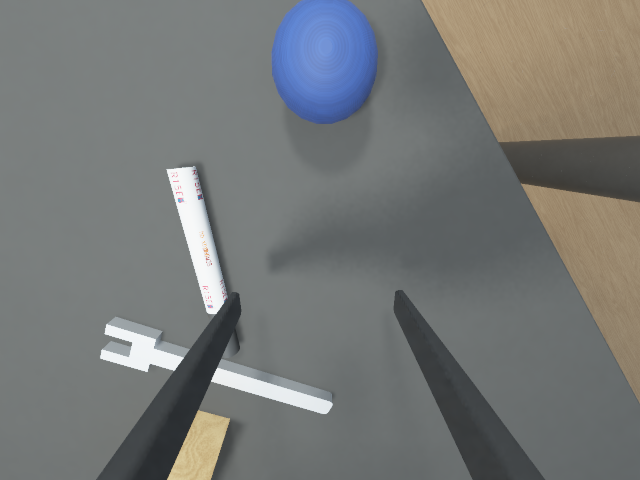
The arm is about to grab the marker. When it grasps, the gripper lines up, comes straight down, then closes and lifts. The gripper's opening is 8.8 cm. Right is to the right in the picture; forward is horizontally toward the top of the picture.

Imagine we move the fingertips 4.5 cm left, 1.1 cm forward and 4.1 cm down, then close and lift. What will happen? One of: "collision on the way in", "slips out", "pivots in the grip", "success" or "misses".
success
